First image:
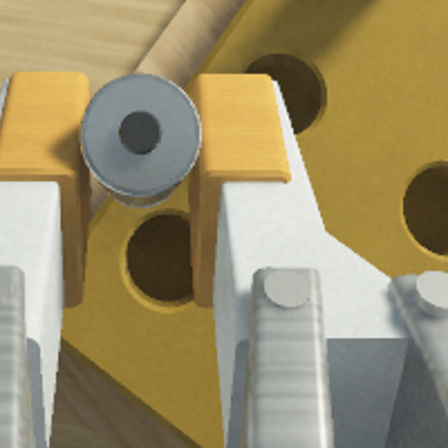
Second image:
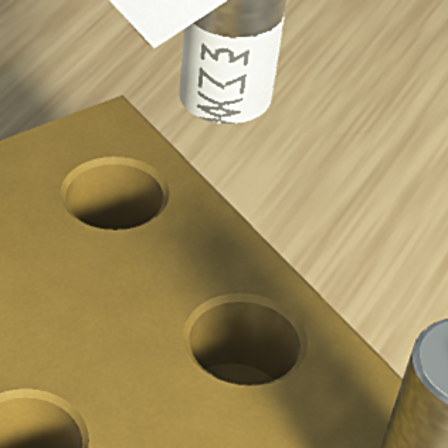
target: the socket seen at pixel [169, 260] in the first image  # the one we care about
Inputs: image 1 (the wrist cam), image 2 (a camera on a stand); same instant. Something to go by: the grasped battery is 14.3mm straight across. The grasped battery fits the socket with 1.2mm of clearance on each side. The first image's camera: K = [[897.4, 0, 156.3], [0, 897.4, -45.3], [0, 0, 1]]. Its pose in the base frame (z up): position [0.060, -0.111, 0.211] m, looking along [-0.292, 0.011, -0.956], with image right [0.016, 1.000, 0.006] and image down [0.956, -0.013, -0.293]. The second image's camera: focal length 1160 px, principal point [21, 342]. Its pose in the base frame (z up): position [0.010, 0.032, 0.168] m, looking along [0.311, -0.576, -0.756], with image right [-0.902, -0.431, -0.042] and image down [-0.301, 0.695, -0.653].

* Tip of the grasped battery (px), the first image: [140, 165]
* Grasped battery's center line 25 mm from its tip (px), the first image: [140, 152]
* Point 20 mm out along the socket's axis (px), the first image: [171, 264]
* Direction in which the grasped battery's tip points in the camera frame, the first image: [-0.02, 0.30, 0.95]
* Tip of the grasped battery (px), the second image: [225, 95]
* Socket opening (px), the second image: [114, 192]
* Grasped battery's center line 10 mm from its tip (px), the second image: [231, 41]
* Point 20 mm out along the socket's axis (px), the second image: [117, 97]
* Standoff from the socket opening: 21.3 mm
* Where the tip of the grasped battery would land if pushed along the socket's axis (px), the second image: [213, 198]
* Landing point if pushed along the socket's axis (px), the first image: [141, 172]
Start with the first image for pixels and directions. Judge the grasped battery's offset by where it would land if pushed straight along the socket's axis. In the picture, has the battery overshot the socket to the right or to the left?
It has overshot to the left.
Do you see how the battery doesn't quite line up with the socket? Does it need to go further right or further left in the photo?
It needs to go further right.
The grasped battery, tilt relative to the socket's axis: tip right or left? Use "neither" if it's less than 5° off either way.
neither
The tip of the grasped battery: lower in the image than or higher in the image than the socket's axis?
Higher
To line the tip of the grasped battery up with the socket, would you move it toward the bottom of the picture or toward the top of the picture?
Down
